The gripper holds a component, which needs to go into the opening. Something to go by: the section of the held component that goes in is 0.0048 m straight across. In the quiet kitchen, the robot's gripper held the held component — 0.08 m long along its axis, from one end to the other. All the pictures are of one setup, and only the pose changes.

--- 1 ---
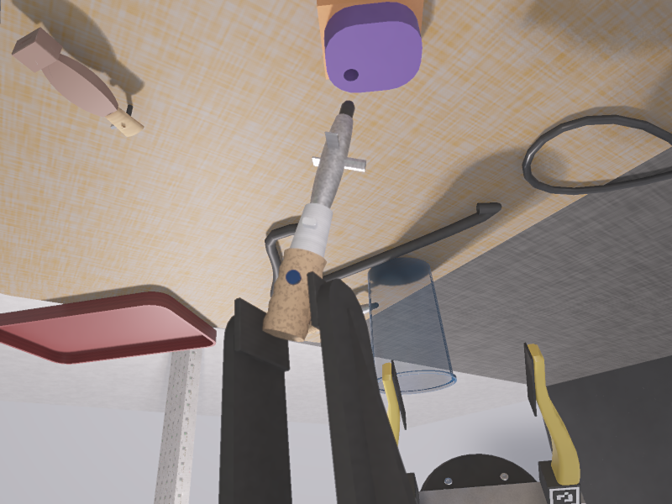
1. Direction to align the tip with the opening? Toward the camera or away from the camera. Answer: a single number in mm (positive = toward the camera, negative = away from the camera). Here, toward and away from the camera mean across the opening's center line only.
-3
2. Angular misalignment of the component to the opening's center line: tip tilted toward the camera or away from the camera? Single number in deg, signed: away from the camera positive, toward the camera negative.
-7
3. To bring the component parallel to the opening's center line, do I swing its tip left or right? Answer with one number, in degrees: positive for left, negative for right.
17

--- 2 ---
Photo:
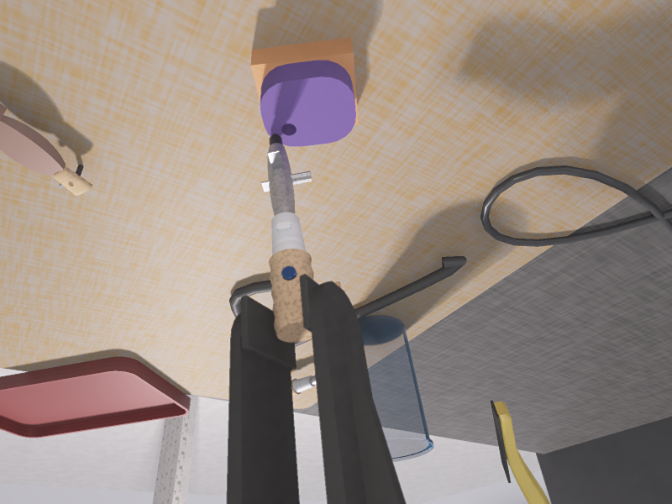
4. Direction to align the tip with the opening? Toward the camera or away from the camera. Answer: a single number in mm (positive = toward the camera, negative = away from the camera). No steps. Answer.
3
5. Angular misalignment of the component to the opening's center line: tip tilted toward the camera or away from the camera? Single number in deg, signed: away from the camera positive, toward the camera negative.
-1
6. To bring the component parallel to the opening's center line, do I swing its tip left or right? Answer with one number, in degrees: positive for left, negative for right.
-5

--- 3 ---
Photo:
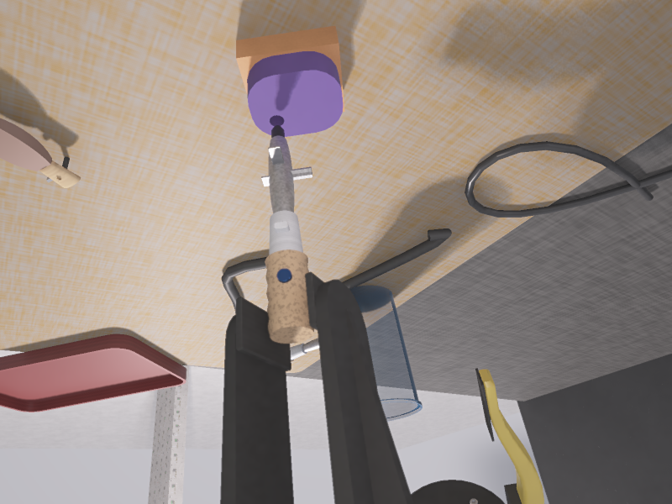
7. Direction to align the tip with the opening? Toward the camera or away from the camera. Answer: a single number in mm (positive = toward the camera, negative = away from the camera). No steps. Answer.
0
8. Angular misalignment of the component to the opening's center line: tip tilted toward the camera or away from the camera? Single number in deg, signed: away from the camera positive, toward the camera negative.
0
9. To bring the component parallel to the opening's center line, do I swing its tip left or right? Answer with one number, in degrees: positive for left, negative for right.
0

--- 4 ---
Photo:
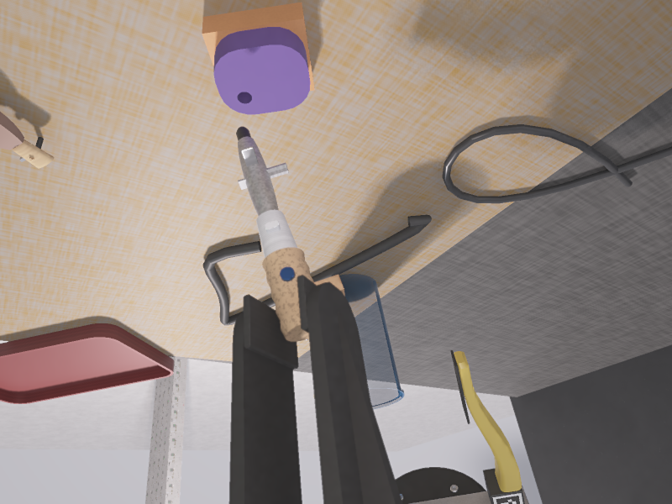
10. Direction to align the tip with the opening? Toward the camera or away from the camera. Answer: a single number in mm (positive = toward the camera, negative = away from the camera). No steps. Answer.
2
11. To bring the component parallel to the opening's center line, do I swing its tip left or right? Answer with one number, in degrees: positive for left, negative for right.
-12

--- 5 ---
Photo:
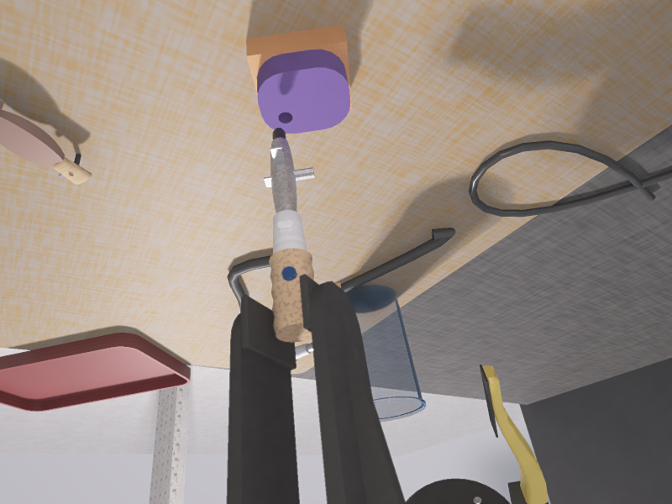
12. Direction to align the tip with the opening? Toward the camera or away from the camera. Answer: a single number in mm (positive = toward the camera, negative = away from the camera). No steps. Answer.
-1
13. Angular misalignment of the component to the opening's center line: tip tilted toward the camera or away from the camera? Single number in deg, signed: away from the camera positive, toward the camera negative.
1
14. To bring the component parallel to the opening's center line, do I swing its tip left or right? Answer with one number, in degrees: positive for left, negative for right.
-1

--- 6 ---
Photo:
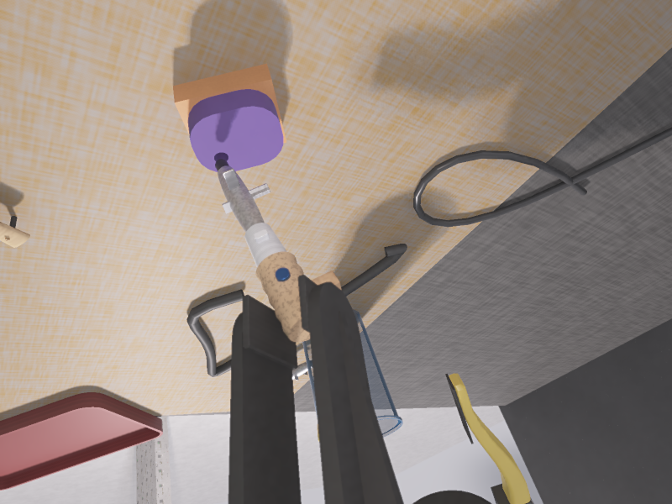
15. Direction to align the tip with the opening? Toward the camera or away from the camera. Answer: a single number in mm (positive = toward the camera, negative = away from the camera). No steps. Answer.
-2
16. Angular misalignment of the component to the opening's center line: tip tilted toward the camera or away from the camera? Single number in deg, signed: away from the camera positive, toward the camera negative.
6
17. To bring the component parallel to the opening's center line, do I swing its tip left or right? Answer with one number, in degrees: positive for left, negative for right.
-11

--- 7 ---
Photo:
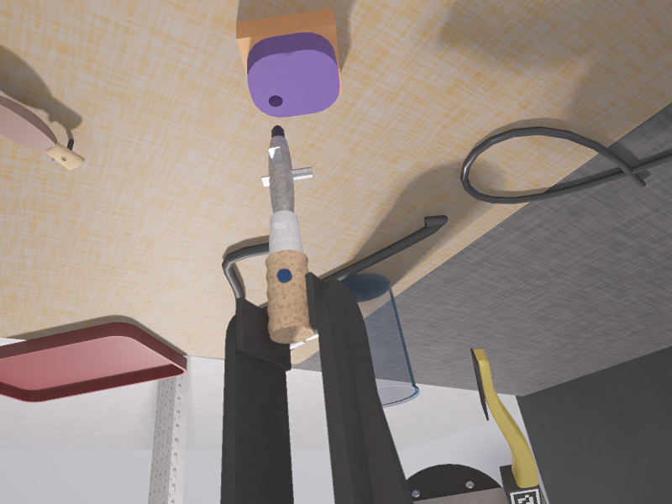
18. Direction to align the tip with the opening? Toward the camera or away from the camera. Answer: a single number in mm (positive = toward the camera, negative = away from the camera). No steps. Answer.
0
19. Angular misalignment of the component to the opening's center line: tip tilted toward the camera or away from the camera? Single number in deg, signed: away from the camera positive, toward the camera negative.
0
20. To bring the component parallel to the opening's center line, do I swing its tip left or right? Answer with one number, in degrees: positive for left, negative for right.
0

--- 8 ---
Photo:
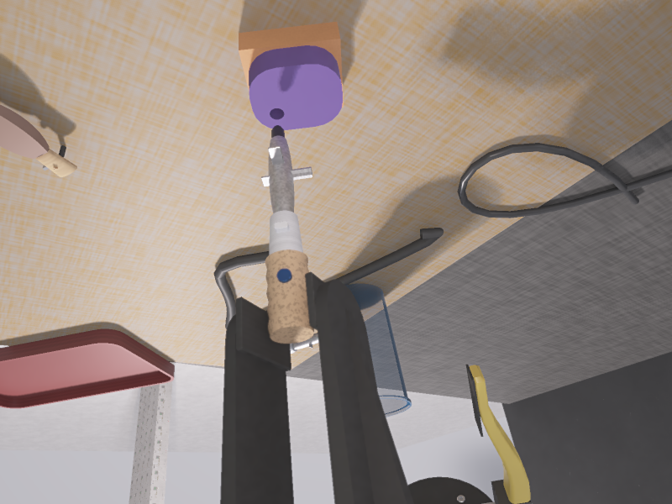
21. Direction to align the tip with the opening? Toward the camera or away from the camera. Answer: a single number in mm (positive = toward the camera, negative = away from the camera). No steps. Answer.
0
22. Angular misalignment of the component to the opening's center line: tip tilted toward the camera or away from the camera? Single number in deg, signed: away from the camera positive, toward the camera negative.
0
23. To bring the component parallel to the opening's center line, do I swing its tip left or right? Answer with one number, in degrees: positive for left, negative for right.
0
